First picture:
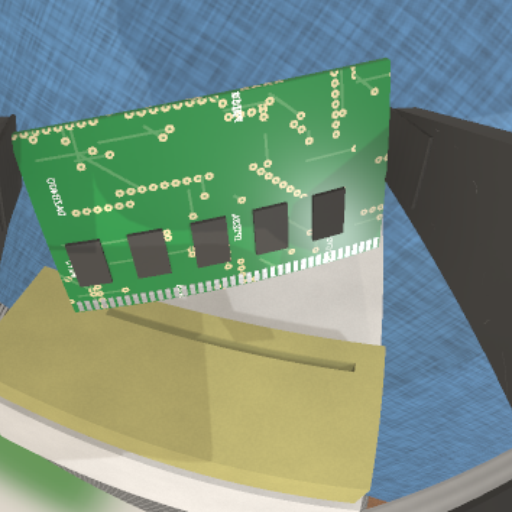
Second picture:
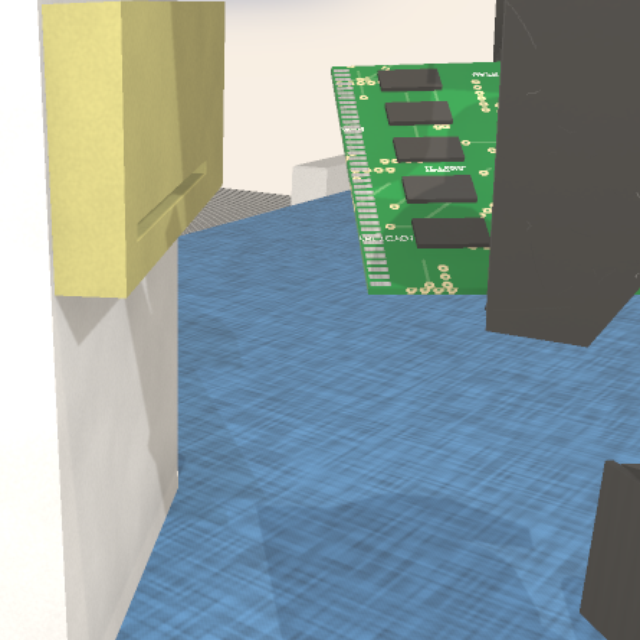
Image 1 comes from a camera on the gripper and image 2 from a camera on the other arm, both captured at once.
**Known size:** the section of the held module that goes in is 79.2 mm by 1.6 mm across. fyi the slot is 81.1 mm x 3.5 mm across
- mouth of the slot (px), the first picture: (227, 343)
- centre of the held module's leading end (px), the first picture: (231, 285)
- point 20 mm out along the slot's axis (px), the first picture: (233, 305)
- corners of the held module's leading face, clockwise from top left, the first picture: (82, 307), (370, 245), (372, 249), (82, 312)
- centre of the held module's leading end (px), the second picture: (347, 166)
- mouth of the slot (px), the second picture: (177, 194)
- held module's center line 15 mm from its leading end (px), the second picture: (421, 164)
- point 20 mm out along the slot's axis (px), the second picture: (269, 195)
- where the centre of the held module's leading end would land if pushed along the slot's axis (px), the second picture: (177, 165)
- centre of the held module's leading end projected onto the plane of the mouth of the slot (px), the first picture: (221, 359)
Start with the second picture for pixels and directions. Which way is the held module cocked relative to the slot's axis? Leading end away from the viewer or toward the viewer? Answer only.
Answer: toward
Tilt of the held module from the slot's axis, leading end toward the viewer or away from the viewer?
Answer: toward
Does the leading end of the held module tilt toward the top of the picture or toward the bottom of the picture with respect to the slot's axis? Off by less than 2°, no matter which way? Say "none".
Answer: none
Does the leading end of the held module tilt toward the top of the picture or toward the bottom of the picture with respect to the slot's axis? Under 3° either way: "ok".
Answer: ok
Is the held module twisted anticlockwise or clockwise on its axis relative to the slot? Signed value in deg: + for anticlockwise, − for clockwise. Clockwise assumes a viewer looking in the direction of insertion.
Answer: 26
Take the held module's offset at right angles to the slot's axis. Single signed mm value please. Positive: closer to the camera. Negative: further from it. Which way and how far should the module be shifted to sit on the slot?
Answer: -1
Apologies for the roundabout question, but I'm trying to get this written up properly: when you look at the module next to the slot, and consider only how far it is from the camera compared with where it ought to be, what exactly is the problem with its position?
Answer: It's too close to the camera
